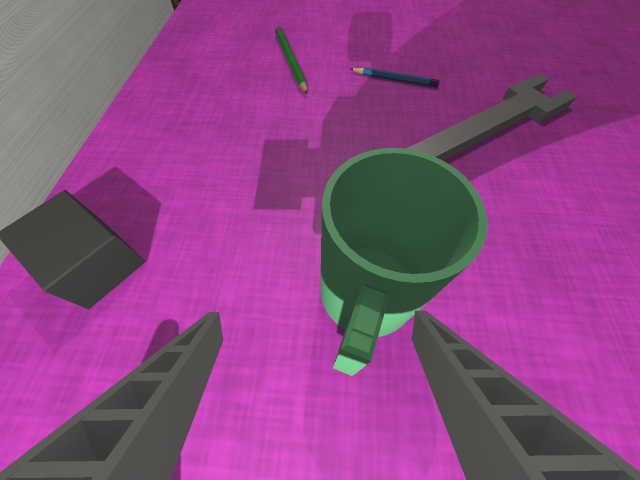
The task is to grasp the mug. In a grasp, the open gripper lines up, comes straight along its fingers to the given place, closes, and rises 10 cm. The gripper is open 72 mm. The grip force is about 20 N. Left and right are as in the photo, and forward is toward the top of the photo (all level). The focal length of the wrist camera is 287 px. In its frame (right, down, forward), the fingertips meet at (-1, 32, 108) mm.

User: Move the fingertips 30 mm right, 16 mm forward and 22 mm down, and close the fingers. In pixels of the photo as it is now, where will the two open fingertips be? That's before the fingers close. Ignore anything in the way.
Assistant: (304, 302) and (457, 301)

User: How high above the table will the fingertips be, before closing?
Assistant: 72 mm

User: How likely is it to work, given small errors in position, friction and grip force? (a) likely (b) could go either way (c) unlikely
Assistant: a

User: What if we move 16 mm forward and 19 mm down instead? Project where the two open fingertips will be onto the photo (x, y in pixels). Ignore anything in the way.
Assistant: (239, 300) and (396, 299)

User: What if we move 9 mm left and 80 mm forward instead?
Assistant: (230, 167) and (371, 167)
